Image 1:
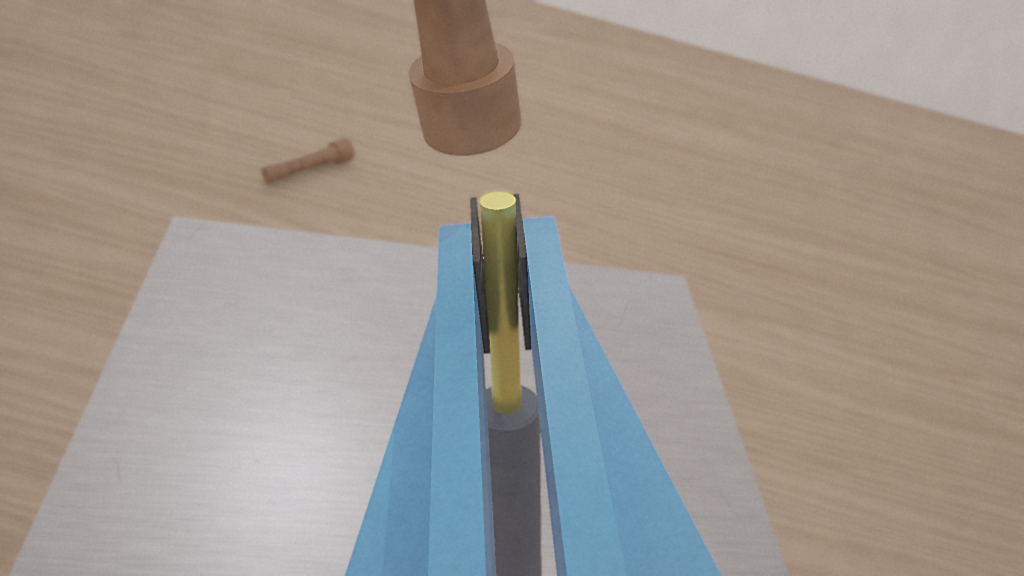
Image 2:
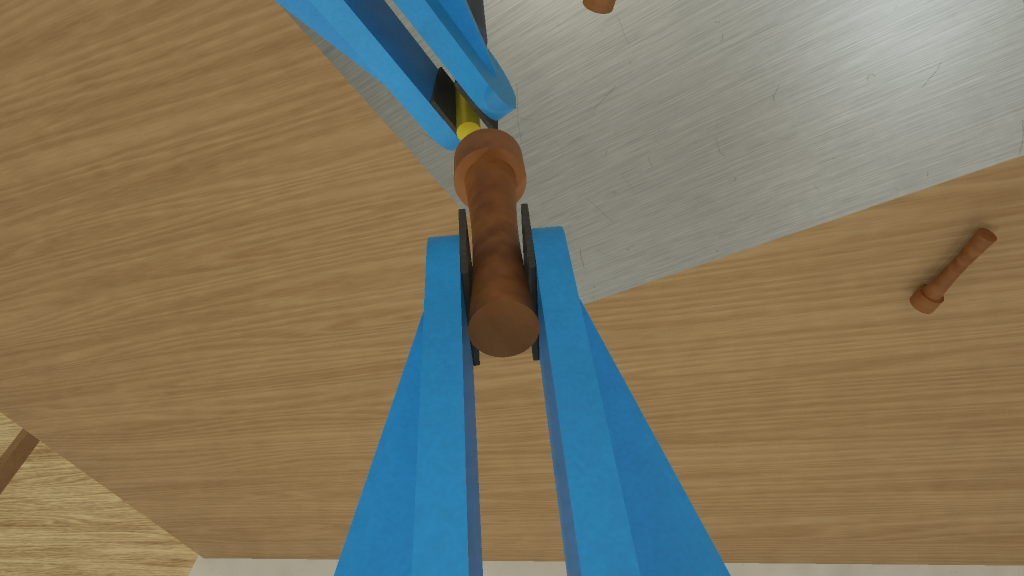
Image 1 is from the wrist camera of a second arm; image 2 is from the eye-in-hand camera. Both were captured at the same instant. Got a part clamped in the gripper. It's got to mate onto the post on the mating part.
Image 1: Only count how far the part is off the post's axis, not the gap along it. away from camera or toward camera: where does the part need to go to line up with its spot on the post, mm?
toward camera, 2 mm

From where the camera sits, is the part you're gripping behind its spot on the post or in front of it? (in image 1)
Behind

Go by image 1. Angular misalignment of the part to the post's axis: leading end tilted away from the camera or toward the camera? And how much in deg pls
Away, 8.6 deg

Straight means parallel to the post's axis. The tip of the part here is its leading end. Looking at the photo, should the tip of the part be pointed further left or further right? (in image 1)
It should be pointed further left.

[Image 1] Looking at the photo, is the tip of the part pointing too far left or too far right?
It's pointing too far right.
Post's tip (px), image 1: [497, 200]
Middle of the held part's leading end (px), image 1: [472, 128]
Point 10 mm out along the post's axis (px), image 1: [494, 137]
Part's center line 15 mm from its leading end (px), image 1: [454, 26]
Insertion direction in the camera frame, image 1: [0.03, 0.82, 0.58]
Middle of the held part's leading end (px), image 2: [488, 160]
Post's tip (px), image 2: [468, 132]
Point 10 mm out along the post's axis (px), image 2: [470, 159]
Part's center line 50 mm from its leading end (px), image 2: [501, 304]
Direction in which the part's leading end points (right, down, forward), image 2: [-0.06, -0.56, 0.83]
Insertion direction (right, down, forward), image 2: [-0.07, -0.70, 0.71]
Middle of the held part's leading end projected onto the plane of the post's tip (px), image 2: [485, 131]
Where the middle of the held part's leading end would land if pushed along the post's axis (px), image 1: [476, 195]
